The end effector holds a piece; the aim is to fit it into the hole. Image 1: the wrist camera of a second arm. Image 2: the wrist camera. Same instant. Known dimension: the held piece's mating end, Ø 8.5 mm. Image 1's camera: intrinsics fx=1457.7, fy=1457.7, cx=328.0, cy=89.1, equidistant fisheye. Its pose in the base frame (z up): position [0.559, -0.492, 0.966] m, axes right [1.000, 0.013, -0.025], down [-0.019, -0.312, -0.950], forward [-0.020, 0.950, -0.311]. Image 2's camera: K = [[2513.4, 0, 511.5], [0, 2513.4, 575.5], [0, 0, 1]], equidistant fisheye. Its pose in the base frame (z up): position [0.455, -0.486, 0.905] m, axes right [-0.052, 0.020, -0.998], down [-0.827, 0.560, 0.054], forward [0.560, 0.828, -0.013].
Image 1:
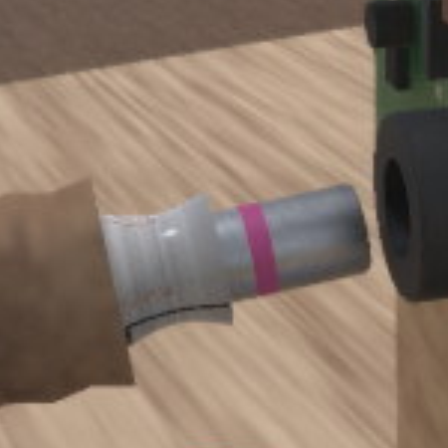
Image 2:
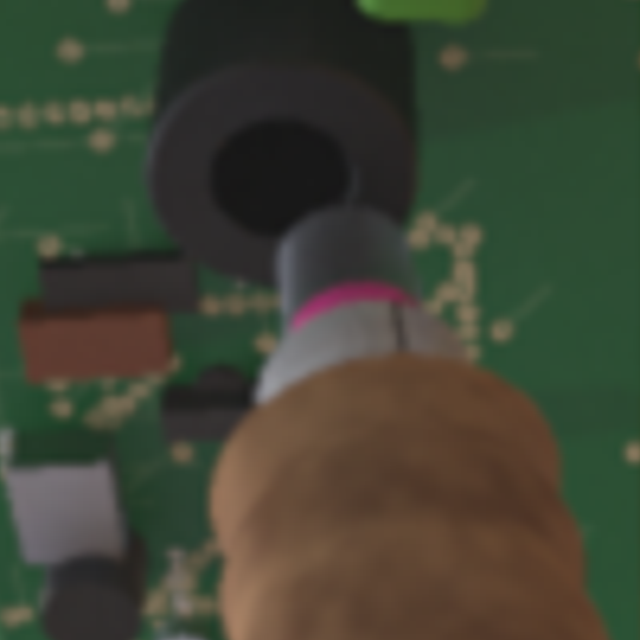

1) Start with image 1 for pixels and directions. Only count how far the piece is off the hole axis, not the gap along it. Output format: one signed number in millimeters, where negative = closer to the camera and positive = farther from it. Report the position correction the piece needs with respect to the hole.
-6
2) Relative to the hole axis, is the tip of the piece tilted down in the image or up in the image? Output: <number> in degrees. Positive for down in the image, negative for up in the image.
-6
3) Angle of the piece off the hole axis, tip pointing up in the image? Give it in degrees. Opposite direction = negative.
6
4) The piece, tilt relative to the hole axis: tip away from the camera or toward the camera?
Toward
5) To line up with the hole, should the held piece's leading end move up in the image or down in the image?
Up
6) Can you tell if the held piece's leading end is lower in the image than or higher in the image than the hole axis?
Lower
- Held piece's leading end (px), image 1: (358, 227)
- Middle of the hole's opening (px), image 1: (396, 208)
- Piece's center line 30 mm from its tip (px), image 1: (37, 296)
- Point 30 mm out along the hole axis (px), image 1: (55, 244)
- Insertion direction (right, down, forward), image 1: [0.97, -0.09, 0.20]
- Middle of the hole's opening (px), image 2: (281, 180)
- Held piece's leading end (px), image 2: (344, 260)
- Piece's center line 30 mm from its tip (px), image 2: (402, 578)
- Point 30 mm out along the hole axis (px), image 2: (266, 494)
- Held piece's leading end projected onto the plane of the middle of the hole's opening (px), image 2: (344, 239)
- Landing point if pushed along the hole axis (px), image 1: (383, 224)
